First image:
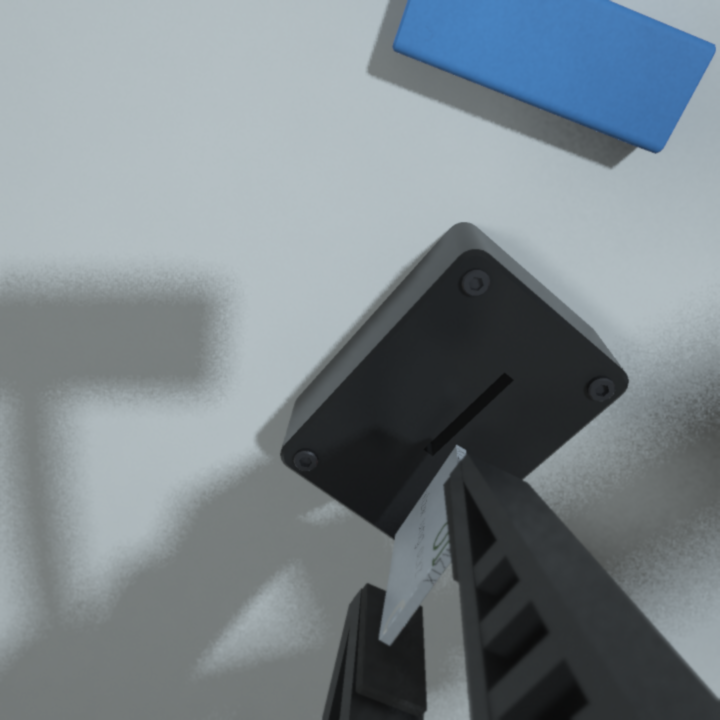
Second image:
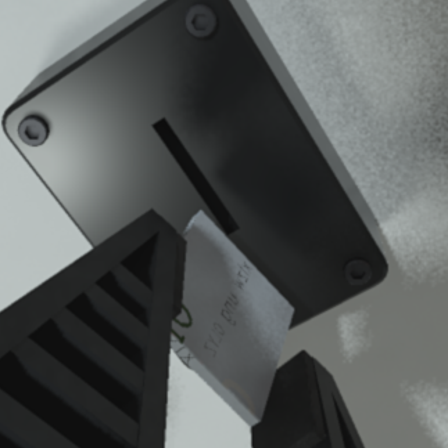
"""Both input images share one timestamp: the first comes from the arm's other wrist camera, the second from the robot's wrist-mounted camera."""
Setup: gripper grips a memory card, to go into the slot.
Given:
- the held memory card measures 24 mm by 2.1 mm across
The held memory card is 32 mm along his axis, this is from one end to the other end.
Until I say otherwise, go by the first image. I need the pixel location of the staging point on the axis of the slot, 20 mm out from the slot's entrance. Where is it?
(478, 471)
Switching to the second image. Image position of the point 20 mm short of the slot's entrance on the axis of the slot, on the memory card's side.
(188, 224)
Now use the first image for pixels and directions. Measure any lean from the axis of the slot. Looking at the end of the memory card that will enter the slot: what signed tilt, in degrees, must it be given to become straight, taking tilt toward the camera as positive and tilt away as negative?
10°
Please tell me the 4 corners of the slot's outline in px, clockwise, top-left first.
(423, 449), (504, 372), (514, 380), (432, 456)
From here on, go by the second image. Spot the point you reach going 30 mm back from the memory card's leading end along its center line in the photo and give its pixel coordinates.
(202, 361)
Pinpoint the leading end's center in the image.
(244, 263)
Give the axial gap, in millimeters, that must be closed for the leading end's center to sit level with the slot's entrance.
11.2 mm
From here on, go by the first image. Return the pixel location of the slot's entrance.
(467, 415)
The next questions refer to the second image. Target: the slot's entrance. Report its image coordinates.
(197, 178)
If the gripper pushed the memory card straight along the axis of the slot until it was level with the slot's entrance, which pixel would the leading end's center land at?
(245, 236)
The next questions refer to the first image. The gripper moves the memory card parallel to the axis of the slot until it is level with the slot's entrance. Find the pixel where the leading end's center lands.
(427, 461)
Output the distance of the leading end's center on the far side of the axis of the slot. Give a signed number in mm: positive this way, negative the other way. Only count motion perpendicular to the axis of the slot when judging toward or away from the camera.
10.3
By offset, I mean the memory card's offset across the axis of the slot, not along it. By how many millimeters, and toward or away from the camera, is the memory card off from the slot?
10.3 mm away from the camera.
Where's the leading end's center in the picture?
(429, 493)
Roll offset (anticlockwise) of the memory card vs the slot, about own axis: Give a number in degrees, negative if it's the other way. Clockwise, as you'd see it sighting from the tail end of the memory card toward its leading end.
11
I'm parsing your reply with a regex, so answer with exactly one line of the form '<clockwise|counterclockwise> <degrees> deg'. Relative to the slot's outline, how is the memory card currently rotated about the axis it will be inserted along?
counterclockwise 11 deg
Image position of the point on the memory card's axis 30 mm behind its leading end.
(423, 582)
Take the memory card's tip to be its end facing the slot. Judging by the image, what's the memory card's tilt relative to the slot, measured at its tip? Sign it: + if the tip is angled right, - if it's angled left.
3°
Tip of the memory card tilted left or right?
Right
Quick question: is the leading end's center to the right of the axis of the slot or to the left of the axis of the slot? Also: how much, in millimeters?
left, 9.8 mm
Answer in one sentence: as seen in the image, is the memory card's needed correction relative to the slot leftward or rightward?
Its needed correction is rightward.
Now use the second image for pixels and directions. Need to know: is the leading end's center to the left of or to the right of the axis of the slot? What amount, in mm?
right, 9.9 mm
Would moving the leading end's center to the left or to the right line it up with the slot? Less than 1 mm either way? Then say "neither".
left
